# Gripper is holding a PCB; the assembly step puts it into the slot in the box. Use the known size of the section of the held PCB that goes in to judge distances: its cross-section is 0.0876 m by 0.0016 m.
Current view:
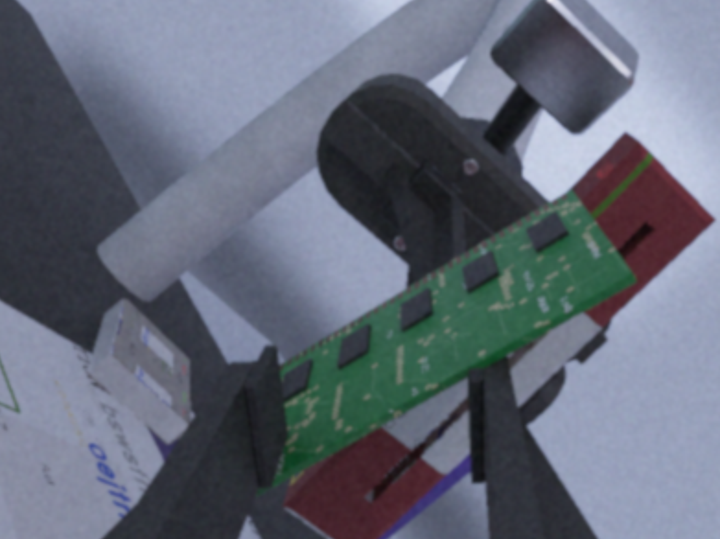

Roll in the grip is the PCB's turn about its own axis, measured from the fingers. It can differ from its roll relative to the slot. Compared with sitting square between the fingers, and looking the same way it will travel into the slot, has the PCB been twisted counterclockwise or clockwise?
counterclockwise

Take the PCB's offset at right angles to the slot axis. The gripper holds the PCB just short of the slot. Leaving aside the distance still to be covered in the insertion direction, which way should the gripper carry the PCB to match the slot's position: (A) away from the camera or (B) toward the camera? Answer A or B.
A

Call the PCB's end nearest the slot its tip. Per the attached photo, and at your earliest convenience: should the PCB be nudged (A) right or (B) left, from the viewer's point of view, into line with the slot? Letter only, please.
A

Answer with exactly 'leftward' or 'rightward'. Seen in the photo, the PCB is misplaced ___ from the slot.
leftward

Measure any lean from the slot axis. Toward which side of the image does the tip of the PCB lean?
Left

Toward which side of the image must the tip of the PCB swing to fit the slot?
Right

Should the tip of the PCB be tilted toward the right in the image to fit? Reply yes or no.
yes

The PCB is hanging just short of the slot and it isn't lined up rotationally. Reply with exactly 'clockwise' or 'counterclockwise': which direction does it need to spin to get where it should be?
counterclockwise

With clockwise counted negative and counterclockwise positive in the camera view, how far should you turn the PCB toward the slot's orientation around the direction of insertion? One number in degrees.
+16.0°

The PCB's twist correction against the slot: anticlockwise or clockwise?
The twist correction is anticlockwise.

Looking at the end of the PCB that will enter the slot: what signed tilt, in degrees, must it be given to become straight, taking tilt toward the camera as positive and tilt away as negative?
-2.5°

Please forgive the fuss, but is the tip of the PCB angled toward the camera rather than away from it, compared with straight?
Yes

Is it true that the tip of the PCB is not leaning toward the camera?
No
